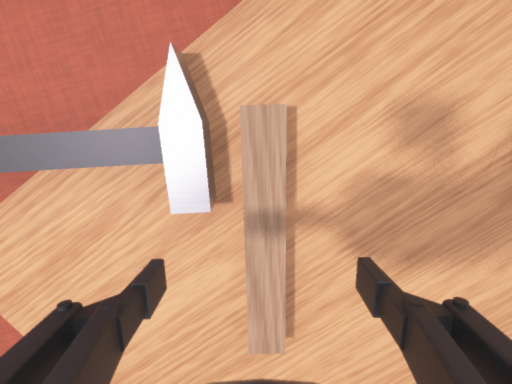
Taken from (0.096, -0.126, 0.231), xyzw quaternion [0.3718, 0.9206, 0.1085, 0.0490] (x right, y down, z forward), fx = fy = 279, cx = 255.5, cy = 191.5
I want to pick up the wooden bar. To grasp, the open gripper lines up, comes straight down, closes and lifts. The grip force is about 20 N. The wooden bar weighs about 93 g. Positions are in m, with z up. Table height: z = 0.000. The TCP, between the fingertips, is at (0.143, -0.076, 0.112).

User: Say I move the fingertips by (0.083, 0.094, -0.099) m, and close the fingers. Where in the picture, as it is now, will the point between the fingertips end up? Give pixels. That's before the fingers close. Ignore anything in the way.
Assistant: (265, 339)

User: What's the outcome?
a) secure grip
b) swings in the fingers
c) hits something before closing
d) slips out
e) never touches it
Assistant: a
